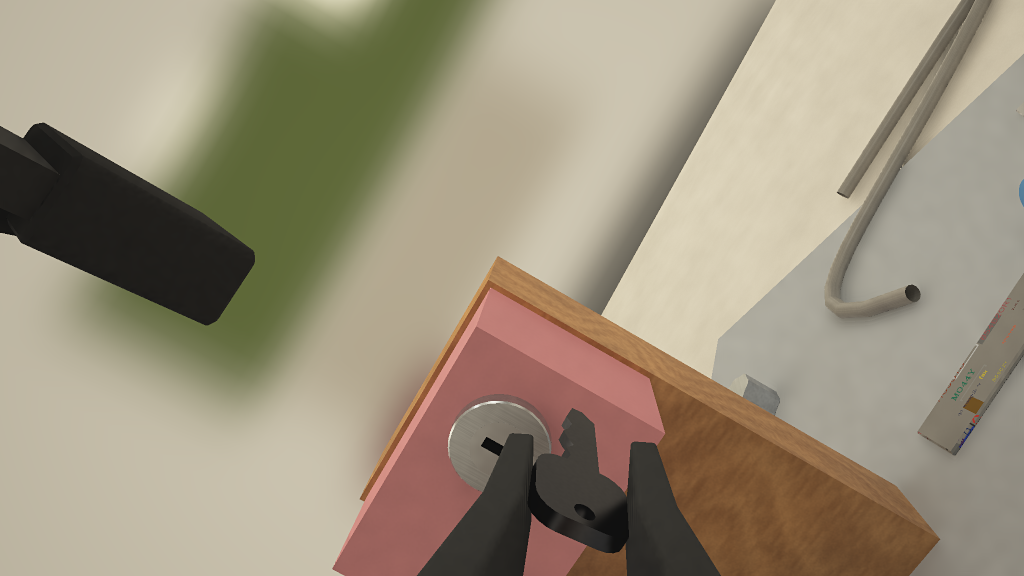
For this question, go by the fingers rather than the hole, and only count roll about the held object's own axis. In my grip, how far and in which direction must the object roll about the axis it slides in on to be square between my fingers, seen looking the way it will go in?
24° counterclockwise
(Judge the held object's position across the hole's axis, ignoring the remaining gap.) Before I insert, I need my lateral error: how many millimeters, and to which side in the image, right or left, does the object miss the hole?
16.2 mm, right
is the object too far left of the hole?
no
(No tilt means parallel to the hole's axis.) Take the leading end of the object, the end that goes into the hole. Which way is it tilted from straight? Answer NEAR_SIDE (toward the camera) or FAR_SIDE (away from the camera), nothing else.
NEAR_SIDE
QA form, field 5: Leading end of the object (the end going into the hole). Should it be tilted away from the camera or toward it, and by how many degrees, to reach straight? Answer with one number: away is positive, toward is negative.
4°
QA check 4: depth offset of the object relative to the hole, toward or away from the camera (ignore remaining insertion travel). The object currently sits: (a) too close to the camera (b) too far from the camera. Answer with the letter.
a
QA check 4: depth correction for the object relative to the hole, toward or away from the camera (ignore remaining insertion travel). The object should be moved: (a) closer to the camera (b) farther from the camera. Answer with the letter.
b
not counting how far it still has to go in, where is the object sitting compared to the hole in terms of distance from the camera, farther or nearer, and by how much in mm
nearer, 14.7 mm
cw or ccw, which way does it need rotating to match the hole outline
cw
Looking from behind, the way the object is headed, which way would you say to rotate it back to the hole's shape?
Clockwise.
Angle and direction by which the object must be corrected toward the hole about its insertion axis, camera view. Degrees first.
5° clockwise
